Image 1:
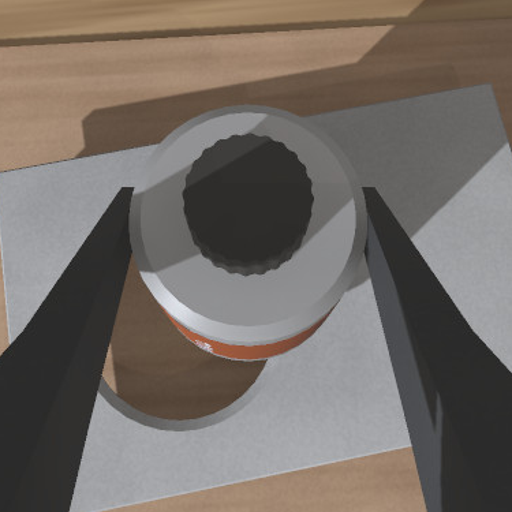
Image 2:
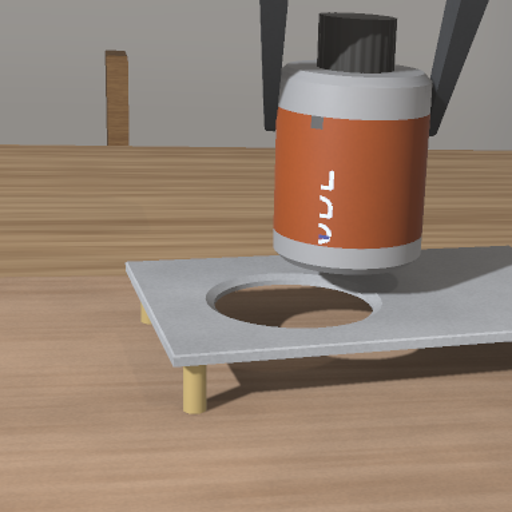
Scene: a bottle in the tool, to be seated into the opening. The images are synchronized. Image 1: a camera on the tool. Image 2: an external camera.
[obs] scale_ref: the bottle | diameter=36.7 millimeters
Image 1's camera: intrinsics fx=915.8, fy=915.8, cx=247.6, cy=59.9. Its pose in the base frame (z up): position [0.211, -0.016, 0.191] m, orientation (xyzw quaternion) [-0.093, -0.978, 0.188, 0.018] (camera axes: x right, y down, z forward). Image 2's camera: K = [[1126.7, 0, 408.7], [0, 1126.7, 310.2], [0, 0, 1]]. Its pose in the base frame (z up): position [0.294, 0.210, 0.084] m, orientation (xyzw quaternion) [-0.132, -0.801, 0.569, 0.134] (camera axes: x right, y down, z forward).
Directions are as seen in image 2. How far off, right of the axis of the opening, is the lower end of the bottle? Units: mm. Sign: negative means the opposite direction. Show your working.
Bottom at (346, 255), opening at (294, 298)
Gap along the axis ≈ 8.2 mm
Pushed straight in, it lands at (345, 287)
Its miss has a component of 50.1 px right
Scale that way ≈ 4.07 px/mm
Offset = 50.1 / 4.07 = 12.3 mm
Answer: 12.3
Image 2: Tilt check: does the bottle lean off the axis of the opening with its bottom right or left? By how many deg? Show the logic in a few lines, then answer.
Bottom at (346, 255)
50 mm back along its center line: (356, 51)
If it were straight, that would be at (356, 51)
The difference has a component of 0.0 px right
At about 4.26 px/mm, that's 0.0 / 4.26 = 0.0 mm
Its tail end leans asin(0.0 / 50) = 0° that way
Answer: 0°
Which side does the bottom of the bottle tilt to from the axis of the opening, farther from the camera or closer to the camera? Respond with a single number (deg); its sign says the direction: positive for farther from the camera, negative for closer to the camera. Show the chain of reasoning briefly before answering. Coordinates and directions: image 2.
If it were straight, the bottle would be seen about 74° from end-on
It's seen about 74° from end-on
Its tail end leans 74 - 74 = 0°
Answer: 0
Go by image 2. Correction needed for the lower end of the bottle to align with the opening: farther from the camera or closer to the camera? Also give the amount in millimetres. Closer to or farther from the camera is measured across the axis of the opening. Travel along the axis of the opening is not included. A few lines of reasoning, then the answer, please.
Bottom at (346, 255), opening at (294, 298)
Gap along the axis ≈ 8.2 mm
Pushed straight in, it lands at (345, 287)
Its miss has a component of 13.7 px farther from the camera
Scale that way ≈ 1.24 px/mm
Offset = 13.7 / 1.24 = 11.0 mm
Answer: 11.0 mm closer
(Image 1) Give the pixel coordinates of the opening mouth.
(181, 318)
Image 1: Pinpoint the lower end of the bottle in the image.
(248, 264)
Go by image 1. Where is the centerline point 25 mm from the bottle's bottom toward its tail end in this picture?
(248, 240)
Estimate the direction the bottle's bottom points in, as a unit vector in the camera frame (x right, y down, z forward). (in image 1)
[0.00, 0.37, 0.93]
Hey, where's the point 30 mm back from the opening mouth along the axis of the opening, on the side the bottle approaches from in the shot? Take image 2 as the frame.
(298, 176)
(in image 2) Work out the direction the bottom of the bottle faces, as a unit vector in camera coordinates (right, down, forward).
[-0.06, 0.95, 0.32]
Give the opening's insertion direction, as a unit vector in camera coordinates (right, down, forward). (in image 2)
[-0.06, 0.95, 0.32]
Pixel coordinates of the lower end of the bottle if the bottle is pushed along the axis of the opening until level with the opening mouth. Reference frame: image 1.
(248, 271)
